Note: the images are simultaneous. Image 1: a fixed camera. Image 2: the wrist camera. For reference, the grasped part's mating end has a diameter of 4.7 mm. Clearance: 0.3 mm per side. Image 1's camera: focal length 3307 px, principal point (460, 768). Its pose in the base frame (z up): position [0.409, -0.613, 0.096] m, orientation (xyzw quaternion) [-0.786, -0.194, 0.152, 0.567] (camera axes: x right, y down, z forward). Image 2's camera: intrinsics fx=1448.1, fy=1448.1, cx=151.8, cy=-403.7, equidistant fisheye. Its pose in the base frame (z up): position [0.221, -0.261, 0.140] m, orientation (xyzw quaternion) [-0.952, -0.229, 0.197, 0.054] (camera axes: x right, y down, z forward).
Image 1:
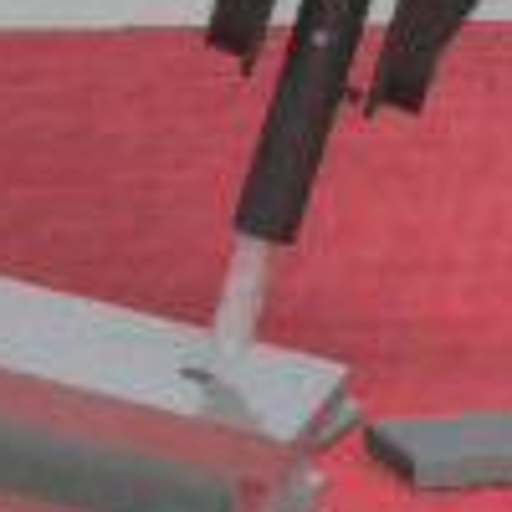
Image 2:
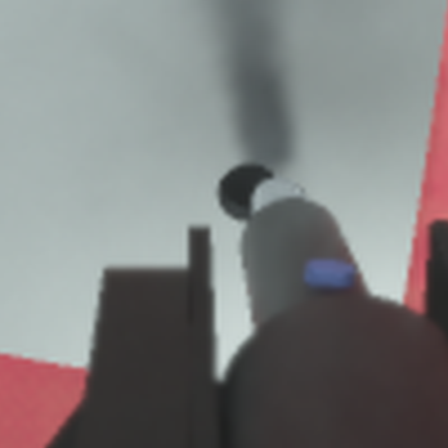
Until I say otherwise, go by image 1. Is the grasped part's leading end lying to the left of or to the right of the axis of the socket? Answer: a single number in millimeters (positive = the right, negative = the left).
2.6
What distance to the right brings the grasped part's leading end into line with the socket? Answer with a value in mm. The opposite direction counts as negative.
-2.6
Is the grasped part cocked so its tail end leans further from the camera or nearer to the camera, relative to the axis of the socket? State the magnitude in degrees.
Further, 1 degree
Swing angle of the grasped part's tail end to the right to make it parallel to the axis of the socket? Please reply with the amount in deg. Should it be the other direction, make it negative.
-6
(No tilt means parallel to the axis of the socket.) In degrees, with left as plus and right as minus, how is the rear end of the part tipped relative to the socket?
-6°
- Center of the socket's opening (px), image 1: (197, 375)
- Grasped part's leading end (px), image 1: (226, 348)
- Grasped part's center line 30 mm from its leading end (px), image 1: (306, 96)
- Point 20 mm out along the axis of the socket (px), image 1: (233, 205)
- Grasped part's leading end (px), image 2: (278, 204)
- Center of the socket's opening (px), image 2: (248, 193)
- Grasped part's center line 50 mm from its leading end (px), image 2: (348, 429)
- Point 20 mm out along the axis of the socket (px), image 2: (235, 258)
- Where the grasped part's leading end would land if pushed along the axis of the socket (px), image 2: (279, 193)
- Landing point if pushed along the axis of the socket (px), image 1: (220, 380)
